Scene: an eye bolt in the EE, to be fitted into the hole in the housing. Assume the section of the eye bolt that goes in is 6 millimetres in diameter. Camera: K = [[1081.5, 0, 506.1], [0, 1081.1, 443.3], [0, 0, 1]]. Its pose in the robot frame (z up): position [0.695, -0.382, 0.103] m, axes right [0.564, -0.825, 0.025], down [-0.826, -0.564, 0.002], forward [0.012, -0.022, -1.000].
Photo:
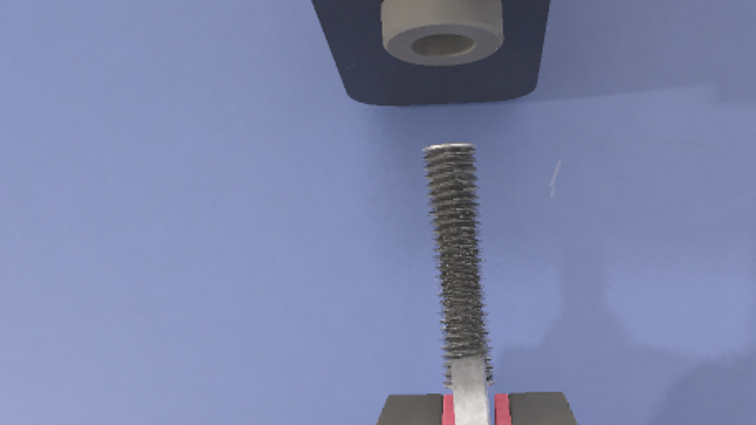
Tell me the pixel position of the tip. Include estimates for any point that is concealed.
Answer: (448, 146)
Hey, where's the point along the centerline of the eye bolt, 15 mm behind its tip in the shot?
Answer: (461, 287)
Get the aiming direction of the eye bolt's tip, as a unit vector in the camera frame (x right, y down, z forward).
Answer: [-0.08, -0.99, -0.15]
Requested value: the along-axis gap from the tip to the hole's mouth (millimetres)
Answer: 11 mm
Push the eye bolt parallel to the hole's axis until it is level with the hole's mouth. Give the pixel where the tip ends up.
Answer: (443, 45)
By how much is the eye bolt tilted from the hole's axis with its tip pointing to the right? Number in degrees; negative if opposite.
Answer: -2
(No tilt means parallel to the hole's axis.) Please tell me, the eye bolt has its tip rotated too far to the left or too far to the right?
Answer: Too far to the left.
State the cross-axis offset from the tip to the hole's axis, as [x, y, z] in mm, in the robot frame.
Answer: [0.0, 0.0, -0.1]
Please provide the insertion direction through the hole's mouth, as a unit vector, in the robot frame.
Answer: [0.80, 0.61, 0.00]
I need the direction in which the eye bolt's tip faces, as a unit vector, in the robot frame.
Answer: [0.77, 0.63, 0.15]
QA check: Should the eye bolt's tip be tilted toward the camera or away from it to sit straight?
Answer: The tip should be tilted 8° away from the camera.
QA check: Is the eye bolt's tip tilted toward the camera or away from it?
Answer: The tip is tilted 8° toward the camera.
